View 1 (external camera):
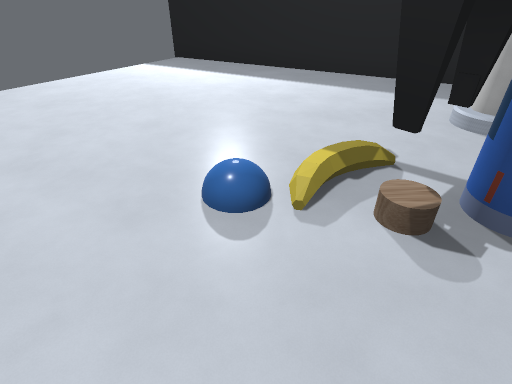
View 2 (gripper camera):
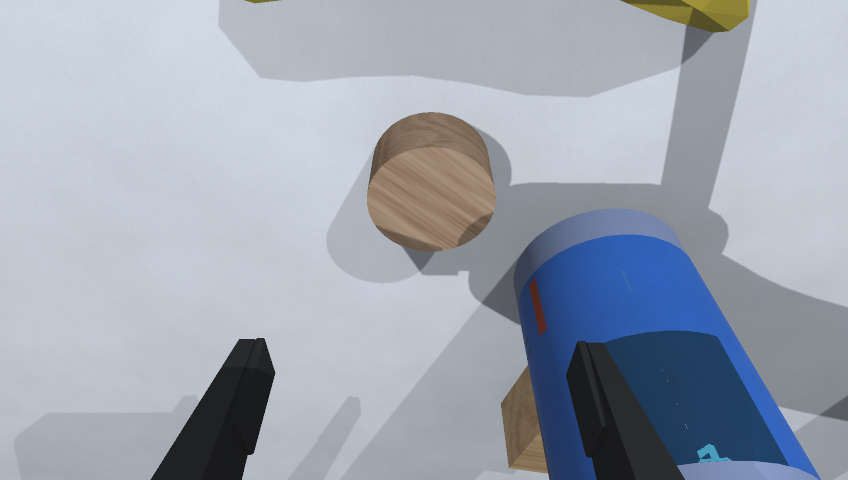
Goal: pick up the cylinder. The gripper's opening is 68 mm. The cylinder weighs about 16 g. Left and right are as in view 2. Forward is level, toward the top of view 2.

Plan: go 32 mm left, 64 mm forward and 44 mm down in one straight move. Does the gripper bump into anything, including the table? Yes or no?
No
